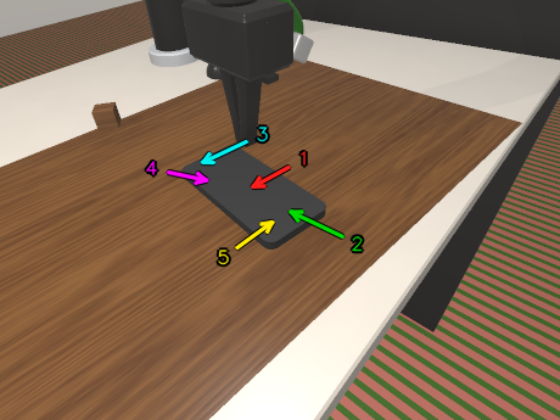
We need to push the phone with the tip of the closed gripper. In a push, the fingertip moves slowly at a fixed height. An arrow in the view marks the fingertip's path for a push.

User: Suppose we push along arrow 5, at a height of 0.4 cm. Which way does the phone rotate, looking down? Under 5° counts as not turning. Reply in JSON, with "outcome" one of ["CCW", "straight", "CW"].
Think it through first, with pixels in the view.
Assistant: The push goes from (237, 247) to (272, 222).
In the view, it goes mostly right.
The center of mass is at (248, 189).
The push's line passes below the center of mass.
Pushing right, below the center of mass, turns it counterclockwise.
Answer: {"outcome": "CCW"}
